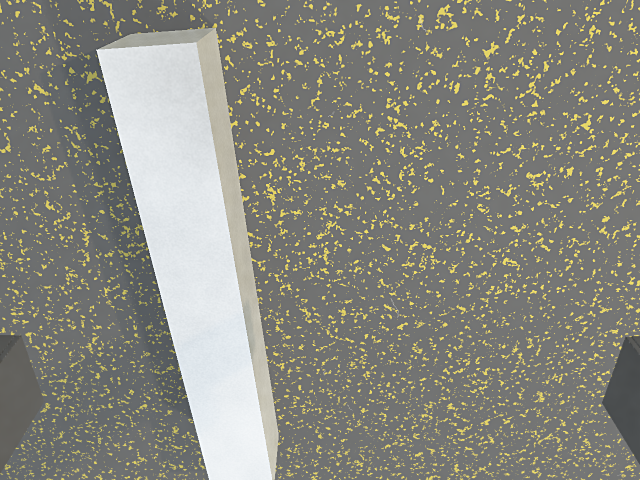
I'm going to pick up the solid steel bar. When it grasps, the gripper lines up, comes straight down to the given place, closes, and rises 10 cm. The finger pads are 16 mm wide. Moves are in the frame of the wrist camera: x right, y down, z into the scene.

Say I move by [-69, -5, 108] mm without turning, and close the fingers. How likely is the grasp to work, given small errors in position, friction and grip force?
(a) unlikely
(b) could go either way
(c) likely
c
